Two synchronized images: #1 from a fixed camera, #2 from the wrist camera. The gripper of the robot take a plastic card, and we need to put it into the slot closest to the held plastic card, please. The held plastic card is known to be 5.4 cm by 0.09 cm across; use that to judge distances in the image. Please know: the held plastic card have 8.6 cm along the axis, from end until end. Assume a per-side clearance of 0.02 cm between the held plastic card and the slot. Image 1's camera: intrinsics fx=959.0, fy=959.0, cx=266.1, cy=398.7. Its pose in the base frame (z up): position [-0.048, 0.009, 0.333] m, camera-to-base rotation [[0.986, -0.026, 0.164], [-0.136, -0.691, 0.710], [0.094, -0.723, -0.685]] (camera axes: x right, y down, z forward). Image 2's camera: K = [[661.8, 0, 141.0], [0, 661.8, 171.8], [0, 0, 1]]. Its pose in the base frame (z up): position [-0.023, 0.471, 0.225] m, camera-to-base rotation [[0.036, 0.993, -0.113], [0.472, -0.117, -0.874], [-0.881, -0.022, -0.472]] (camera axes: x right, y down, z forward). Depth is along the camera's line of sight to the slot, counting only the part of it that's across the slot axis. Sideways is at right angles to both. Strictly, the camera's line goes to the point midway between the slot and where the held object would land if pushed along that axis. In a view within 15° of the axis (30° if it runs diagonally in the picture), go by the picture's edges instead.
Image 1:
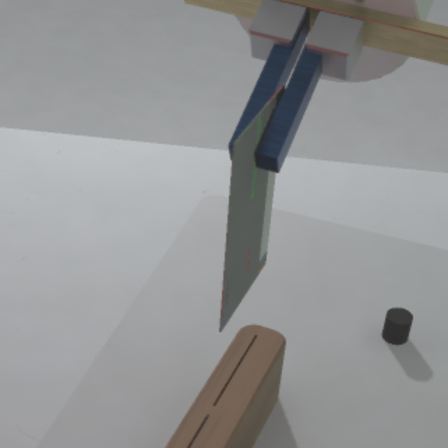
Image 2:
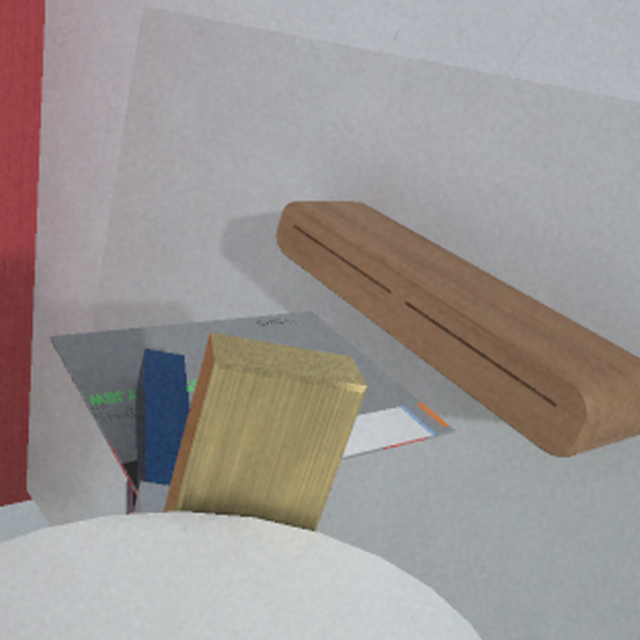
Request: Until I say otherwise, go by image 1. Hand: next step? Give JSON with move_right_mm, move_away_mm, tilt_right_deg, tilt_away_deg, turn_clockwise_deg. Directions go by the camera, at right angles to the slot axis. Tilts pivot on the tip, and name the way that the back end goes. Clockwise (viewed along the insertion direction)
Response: {"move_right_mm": -0.2, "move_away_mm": 0.0, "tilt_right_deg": 0, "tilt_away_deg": 0, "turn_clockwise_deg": 0}
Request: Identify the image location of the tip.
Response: (243, 296)
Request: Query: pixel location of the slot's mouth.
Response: (236, 368)
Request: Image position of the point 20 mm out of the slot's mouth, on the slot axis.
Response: (239, 335)
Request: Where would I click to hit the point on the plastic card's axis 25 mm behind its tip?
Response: (248, 248)
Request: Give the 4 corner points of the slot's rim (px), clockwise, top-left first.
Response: (254, 335), (257, 336), (216, 404), (213, 403)
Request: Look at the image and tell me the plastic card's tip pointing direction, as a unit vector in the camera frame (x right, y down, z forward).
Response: [-0.09, 0.72, 0.68]
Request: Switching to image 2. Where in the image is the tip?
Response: (374, 364)
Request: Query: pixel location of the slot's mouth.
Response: (472, 348)
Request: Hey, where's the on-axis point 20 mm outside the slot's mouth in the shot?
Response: (428, 355)
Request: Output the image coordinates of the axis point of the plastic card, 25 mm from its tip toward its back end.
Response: (305, 375)
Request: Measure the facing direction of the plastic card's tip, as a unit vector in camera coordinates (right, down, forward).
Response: [0.88, 0.03, 0.47]
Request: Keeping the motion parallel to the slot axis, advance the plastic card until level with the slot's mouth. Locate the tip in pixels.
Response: (472, 348)
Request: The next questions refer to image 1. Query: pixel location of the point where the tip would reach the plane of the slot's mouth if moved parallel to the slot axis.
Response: (236, 368)
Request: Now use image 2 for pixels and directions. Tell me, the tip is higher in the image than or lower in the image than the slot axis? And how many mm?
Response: 0.2 mm lower
